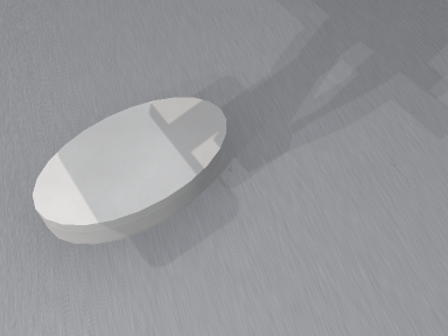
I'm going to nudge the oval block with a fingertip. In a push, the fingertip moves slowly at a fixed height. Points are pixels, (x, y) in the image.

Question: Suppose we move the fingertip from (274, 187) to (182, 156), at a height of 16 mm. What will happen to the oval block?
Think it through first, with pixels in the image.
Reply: In the image, it goes mostly left.
The center of mass is at (137, 166).
The push's line passes above the center of mass.
Pushing left, above the center of mass, turns it counterclockwise.
Answer: It slides, and turns counterclockwise by about 10° (seen from above).
